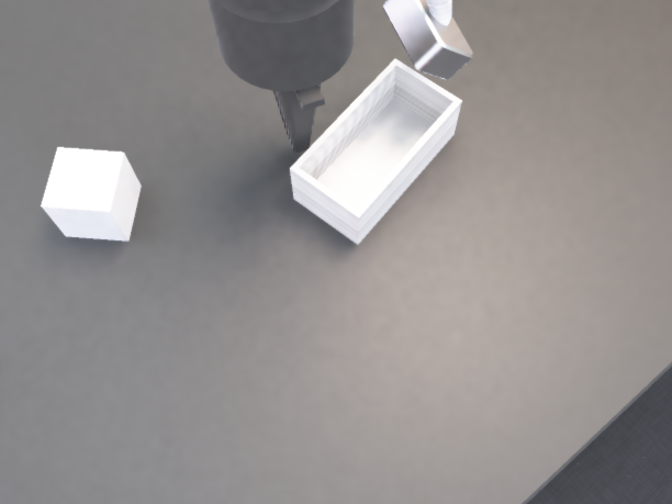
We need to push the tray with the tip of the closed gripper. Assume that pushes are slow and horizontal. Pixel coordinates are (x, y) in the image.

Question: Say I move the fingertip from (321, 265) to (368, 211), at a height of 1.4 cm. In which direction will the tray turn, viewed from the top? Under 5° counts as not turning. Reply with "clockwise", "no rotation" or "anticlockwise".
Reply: anticlockwise
